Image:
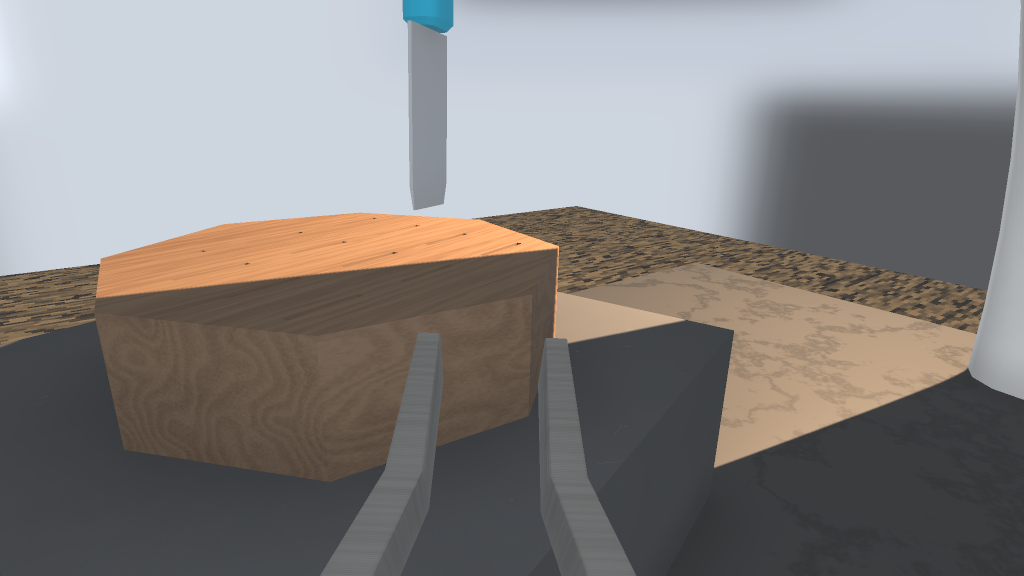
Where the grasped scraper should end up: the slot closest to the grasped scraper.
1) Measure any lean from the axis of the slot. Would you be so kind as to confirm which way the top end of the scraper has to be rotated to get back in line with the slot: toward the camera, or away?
Toward

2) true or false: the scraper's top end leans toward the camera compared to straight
false

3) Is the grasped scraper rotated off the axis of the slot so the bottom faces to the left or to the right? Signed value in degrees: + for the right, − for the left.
-1.3

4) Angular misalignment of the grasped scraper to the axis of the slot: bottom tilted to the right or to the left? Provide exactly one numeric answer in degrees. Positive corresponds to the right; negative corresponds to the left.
-1.3

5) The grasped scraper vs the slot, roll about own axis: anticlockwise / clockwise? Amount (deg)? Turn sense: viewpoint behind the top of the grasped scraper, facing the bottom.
anticlockwise, 16.3°

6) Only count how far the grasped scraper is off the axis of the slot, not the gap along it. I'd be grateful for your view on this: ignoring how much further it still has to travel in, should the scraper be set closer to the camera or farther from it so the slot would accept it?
farther

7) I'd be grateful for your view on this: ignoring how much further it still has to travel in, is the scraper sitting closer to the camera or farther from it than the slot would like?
closer

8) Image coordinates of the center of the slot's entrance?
[428, 272]

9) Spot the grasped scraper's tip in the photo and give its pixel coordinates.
[429, 206]

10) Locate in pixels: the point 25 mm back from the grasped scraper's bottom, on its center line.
[429, 133]

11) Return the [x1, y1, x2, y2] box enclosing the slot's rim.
[398, 264, 456, 282]

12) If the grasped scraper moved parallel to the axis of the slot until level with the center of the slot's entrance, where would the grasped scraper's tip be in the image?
[430, 274]

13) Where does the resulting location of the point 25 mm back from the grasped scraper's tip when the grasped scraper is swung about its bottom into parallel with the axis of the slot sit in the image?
[427, 133]
